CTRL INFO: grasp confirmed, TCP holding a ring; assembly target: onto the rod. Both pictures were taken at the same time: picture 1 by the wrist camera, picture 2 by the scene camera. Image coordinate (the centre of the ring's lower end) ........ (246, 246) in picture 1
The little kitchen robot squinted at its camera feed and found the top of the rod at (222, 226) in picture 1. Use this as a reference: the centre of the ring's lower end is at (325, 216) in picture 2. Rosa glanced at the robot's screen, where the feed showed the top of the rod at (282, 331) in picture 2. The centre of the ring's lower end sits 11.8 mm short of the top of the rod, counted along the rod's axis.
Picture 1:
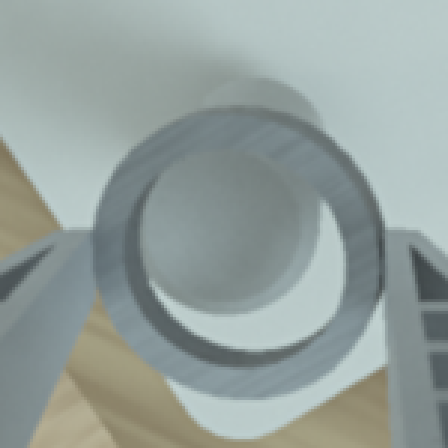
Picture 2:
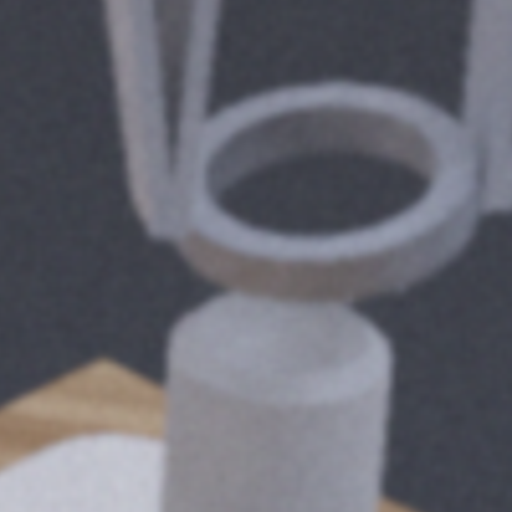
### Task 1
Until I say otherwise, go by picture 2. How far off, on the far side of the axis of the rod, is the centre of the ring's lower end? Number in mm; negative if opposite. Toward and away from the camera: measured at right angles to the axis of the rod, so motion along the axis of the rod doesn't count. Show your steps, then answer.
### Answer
Picture 2: leading end at (325, 216), rod at (282, 331)
Picture 1: leading end at (246, 246), rod at (222, 226)
Let g be the gap along the axis, d the offset away from picture 2's camera, and s the offset to the right in picture 2
s ≈ 3.1 mm
In picture 2 it looks 11.1 mm out along the axis: 0.88 g + 0.48 d = 11.1
In picture 1 it looks 0.9 mm out along the axis: 0.22 g - 0.97 d - 0.07 s = 0.9
Solving: g = 11.8 mm, d = 1.5 mm
So: 1.5

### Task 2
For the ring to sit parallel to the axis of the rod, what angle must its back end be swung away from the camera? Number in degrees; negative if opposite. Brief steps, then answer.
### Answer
If it were straight, the ring would be seen about 62° from end-on
It's seen about 55° from end-on
Its back end leans 62 - 55 = 7° towards the camera, so its leading end points away from the camera
So: 7

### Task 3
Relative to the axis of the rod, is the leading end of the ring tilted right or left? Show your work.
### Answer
Leading end at (325, 216)
10 mm back along its center line: (317, 128)
If it were straight, that would be at (333, 121)
The difference has a component of 15.3 px left
At about 10.81 px/mm, that's 15.3 / 10.81 = 1.4 mm
Its back end leans asin(1.4 / 10) = 8° that way, so its leading end points right
So: Right

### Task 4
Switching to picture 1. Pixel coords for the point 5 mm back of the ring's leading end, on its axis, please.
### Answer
(233, 261)

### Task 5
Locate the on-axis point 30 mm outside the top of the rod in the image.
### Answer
(192, 294)

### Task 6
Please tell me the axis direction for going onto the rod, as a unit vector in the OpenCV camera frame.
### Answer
[0.00, -0.23, 0.97]

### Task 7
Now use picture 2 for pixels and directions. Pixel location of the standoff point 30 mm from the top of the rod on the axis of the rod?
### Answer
(306, 47)

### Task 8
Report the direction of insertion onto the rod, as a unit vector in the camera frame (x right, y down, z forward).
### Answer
[-0.04, 0.89, 0.46]

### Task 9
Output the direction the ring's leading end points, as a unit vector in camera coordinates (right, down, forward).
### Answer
[0.12, 0.83, 0.55]

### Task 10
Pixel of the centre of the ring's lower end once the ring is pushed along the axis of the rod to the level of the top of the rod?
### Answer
(315, 327)

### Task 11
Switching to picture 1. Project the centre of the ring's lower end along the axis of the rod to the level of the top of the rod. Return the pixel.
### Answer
(254, 223)

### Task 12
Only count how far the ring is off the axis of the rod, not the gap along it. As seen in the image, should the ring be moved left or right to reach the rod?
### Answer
Left

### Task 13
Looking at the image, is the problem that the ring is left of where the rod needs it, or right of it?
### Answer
It's right of it.
